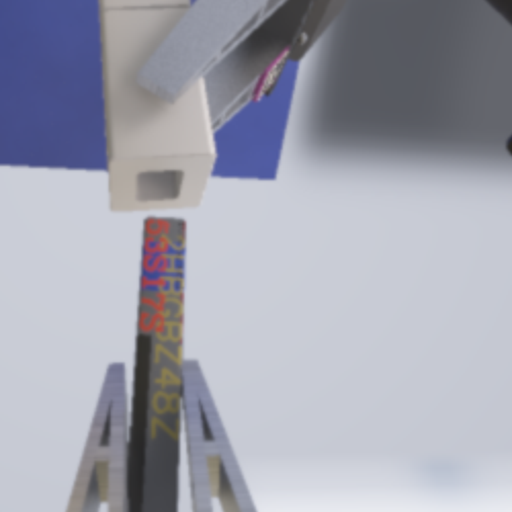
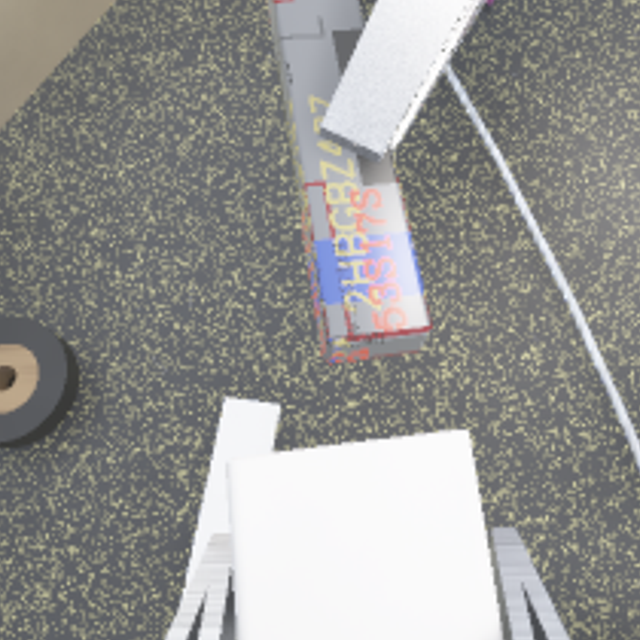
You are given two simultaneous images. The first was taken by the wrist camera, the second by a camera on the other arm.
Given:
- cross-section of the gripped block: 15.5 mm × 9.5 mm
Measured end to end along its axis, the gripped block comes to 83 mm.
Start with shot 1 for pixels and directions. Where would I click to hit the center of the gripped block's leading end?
(164,227)

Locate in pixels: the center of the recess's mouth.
(158,186)

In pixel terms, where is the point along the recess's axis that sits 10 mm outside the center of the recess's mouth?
(162,223)

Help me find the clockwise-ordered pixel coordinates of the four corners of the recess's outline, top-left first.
(136,172), (185,169), (178,199), (135,201)

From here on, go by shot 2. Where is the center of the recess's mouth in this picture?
(343,451)

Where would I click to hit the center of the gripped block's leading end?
(377,349)

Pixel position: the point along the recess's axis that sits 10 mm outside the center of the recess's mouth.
(334,379)

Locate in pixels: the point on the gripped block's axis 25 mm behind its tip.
(349,202)

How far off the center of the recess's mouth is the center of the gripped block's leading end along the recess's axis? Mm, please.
13.7 mm

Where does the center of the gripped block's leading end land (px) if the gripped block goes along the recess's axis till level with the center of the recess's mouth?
(390,445)

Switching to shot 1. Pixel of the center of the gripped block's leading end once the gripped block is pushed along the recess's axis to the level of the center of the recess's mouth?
(159,174)

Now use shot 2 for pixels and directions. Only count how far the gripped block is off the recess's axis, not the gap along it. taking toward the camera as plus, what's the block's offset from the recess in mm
-1.0 mm

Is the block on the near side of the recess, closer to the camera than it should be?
No

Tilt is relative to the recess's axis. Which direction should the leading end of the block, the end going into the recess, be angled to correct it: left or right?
left

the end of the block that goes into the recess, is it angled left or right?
right

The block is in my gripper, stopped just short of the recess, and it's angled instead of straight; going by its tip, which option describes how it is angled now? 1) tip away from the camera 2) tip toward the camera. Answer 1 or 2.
2

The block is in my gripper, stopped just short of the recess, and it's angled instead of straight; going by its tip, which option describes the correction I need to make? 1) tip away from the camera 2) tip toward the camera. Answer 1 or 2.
1

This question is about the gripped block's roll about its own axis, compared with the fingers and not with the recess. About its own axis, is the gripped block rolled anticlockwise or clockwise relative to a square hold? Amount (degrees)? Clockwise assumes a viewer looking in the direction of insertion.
0°

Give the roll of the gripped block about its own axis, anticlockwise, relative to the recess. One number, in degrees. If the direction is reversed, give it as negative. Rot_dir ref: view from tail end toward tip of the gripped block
3

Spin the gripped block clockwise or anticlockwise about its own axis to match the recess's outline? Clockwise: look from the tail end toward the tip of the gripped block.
clockwise

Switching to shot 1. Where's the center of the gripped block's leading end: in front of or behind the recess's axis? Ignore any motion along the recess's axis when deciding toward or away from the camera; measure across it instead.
in front

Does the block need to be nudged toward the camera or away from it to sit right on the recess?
Away from it
